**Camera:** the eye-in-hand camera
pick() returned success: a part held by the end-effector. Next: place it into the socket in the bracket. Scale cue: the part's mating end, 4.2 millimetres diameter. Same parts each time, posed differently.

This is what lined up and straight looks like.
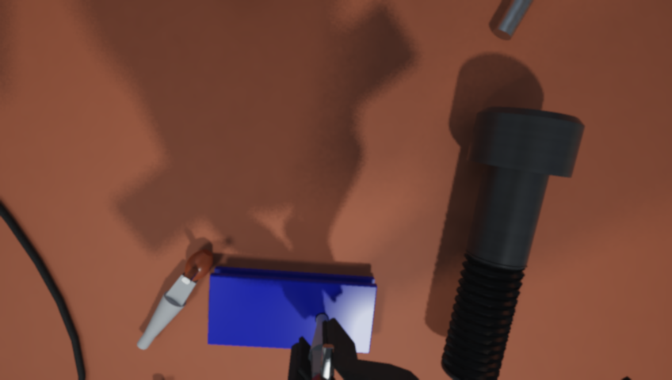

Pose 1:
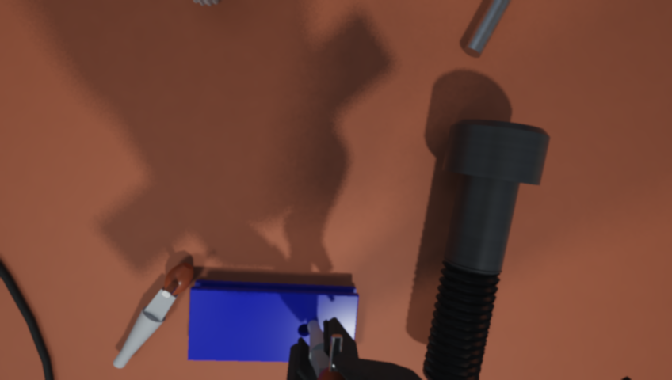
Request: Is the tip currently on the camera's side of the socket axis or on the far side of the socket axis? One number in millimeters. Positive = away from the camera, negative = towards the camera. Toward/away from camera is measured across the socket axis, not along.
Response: -1.5
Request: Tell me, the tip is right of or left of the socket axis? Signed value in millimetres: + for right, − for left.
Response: 3.2
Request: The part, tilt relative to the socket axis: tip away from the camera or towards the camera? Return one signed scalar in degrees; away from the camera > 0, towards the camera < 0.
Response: 3
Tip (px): (313, 325)
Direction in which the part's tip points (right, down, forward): [-0.20, -0.07, 0.98]

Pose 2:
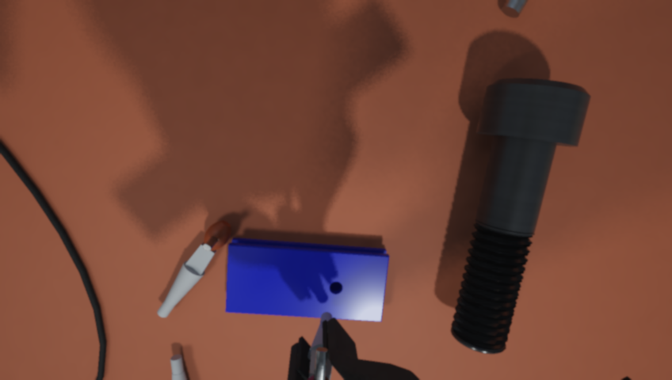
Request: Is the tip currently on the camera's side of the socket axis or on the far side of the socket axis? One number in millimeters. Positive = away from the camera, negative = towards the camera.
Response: 7.7
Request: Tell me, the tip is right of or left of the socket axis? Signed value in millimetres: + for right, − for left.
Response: -4.2
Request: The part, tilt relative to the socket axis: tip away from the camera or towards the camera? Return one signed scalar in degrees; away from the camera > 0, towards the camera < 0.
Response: -2
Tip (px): (326, 316)
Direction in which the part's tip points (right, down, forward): [0.04, -0.22, 0.98]

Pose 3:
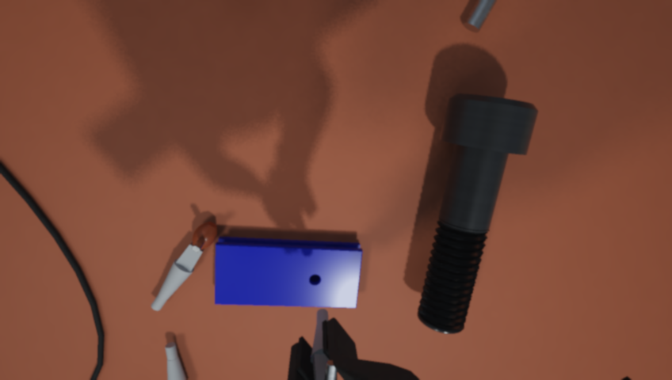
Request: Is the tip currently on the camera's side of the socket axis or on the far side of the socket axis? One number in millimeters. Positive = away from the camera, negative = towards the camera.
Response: 1.7
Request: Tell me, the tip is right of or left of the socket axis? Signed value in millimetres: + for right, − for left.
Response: 1.3
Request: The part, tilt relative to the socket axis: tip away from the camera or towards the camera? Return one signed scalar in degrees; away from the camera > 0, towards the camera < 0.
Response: -5
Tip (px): (322, 313)
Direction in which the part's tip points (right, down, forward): [-0.07, -0.33, 0.94]

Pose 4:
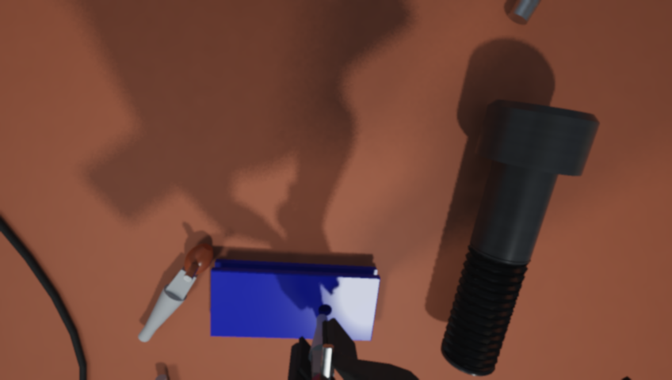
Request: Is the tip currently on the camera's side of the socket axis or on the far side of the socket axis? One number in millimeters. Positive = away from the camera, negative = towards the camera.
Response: 2.7
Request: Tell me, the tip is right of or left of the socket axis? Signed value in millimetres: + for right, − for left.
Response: -1.4
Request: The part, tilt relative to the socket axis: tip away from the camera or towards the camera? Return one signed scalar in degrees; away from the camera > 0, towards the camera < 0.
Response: 6
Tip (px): (322, 319)
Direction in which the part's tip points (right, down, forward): [-0.05, -0.18, 0.98]

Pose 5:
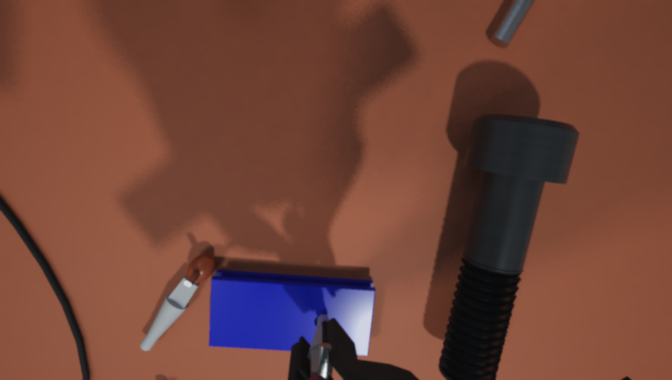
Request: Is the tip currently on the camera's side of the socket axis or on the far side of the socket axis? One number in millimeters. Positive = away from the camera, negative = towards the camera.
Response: -2.0
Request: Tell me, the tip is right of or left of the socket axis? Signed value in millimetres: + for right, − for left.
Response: 0.7
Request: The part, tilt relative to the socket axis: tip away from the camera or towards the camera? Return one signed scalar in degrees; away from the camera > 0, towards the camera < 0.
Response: 0
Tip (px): (323, 319)
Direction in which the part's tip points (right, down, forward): [-0.02, -0.17, 0.99]

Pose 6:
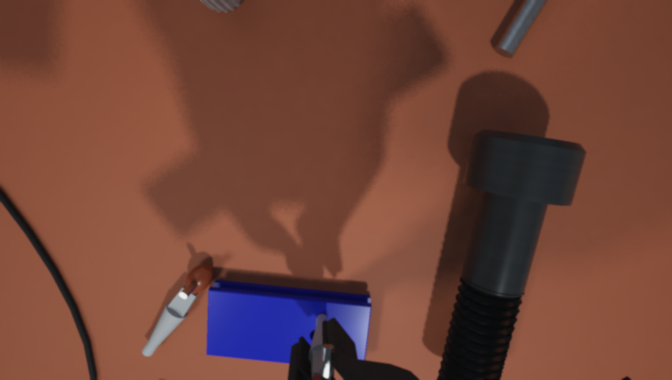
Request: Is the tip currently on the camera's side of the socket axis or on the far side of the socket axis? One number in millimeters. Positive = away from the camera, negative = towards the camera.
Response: -7.0
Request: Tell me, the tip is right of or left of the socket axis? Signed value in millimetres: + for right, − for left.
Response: 1.1
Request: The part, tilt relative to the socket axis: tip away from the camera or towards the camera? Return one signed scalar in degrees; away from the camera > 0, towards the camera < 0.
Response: 1
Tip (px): (322, 319)
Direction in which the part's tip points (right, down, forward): [-0.05, -0.18, 0.98]

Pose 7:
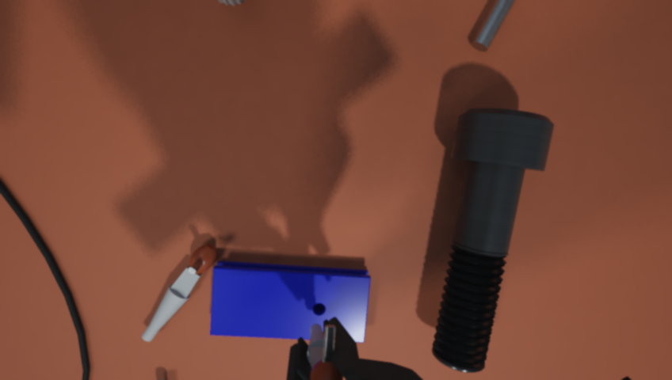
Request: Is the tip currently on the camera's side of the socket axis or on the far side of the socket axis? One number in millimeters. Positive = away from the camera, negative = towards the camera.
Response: 3.6
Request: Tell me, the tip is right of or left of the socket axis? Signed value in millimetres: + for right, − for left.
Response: -1.5
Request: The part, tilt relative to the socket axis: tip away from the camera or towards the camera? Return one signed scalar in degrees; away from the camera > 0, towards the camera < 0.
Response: 8
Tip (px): (315, 329)
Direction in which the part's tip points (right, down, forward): [-0.13, 0.02, 0.99]
